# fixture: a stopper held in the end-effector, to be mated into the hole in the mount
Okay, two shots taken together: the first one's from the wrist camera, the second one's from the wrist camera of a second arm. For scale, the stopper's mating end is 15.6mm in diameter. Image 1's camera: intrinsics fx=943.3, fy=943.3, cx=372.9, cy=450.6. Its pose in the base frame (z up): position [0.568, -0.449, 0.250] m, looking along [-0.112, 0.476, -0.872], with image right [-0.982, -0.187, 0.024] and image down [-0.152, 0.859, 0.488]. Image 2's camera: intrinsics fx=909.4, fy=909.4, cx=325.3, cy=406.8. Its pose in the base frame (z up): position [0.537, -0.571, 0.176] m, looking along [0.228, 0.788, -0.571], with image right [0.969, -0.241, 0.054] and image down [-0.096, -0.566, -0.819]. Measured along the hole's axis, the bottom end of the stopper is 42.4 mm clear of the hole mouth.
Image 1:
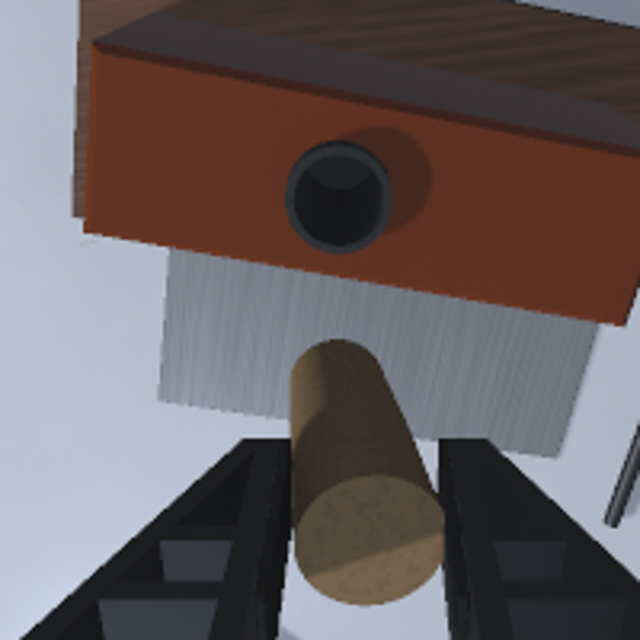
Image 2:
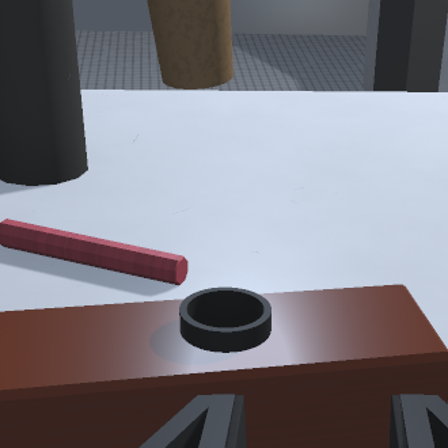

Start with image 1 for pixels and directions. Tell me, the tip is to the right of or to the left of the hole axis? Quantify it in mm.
Right, 0.4 mm
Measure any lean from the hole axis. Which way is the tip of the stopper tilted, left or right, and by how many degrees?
Left, 6 degrees
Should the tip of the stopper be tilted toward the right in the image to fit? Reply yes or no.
yes
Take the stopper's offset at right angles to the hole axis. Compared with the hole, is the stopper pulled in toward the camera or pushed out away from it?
Pushed out
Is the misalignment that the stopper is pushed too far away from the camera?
Yes
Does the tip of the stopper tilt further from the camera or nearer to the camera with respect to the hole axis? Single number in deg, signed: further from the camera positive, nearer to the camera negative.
1
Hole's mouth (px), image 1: (338, 201)
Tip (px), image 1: (336, 383)
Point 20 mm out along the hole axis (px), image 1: (337, 234)
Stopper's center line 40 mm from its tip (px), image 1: (370, 536)
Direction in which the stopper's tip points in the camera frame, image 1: [-0.12, -0.47, 0.87]
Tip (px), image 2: (197, 77)
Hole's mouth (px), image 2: (225, 308)
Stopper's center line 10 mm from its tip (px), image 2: (191, 22)
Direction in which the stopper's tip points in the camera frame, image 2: [0.03, 0.79, 0.62]
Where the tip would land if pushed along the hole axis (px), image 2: (203, 276)
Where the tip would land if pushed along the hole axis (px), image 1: (338, 285)
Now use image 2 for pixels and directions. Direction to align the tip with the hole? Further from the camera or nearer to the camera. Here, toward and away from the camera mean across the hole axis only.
Nearer
